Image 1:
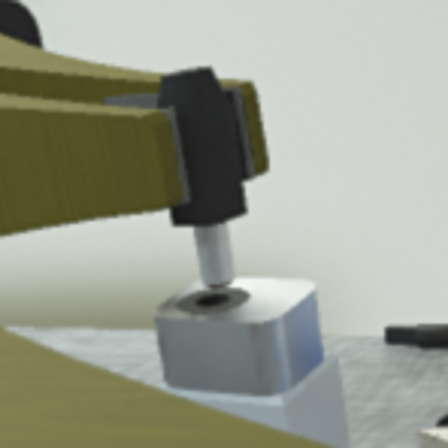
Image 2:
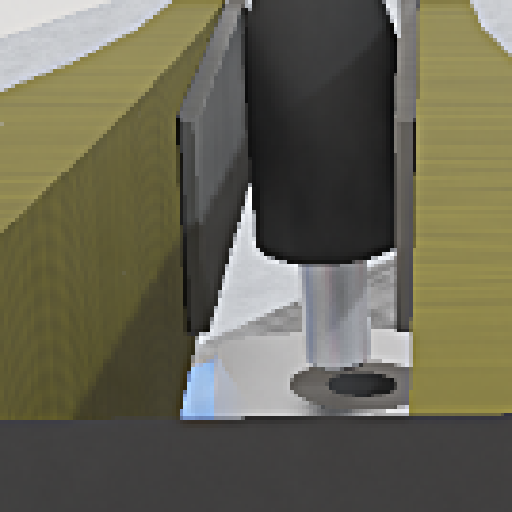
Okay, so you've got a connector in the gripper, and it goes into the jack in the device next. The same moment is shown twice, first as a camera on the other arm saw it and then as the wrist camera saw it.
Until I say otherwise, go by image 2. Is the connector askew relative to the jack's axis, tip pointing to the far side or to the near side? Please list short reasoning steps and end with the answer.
If it were straight, the connector would be seen about 71° from end-on
It's seen about 66° from end-on
Its tail end leans 71 - 66 = 5° to the near side, so its tip points to the far side
=> far side
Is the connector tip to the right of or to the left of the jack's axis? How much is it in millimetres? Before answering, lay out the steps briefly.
Tip at (338, 363), jack at (362, 385)
Gap along the axis ≈ 1.9 mm
Pushed straight in, it lands at (337, 385)
Its miss has a component of 24.3 px left
Scale that way ≈ 12.21 px/mm
Offset = 24.3 / 12.21 = 2.0 mm
=> 2.0 mm left
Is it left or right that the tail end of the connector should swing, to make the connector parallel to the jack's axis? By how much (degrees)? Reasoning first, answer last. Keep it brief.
Tip at (338, 363)
30 mm back along its center line: (317, 7)
If it were straight, that would be at (348, 1)
The difference has a component of 30.3 px left
At about 12.95 px/mm, that's 30.3 / 12.95 = 2.3 mm
Its tail end leans asin(2.3 / 30) = 4° that way, so its tip points right
=> 4° right
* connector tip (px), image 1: (219, 285)
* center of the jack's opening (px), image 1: (212, 300)
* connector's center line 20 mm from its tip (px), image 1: (200, 162)
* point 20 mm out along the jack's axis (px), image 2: (369, 148)
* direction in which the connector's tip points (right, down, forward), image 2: [0.02, 0.95, 0.31]
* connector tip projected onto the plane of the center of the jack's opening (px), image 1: (221, 296)
